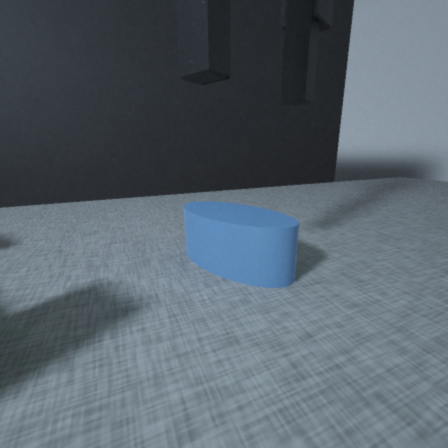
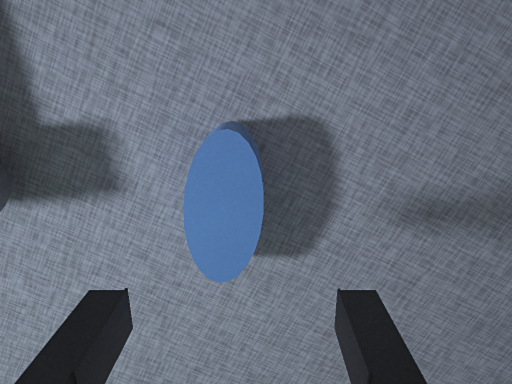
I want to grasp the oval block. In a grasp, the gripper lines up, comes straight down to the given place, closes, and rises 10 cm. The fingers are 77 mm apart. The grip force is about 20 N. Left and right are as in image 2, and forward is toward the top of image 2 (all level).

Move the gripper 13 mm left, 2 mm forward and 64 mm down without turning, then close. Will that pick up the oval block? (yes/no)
no

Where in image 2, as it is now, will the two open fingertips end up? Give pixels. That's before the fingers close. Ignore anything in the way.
(148, 232) and (288, 232)
